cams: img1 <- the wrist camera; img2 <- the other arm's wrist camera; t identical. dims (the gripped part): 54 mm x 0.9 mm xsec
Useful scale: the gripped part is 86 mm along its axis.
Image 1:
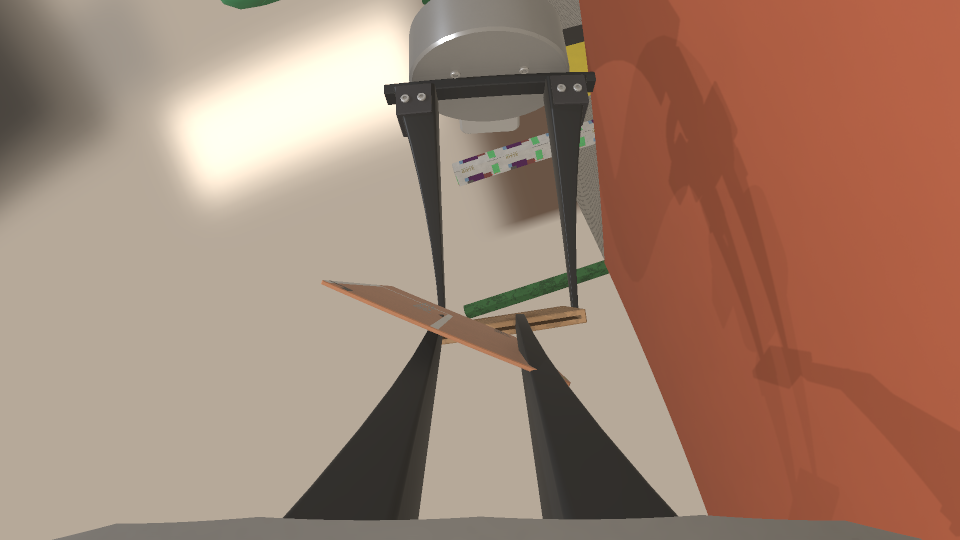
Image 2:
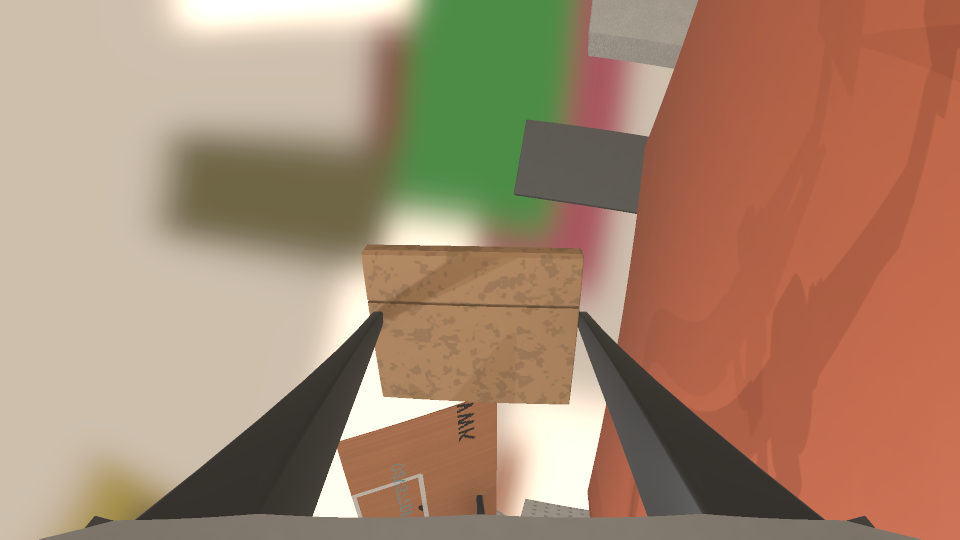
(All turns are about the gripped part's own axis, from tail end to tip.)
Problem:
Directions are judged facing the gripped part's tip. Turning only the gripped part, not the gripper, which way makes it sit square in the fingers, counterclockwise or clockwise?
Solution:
Clockwise

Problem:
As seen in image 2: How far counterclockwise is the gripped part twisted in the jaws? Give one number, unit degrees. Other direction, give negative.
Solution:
23
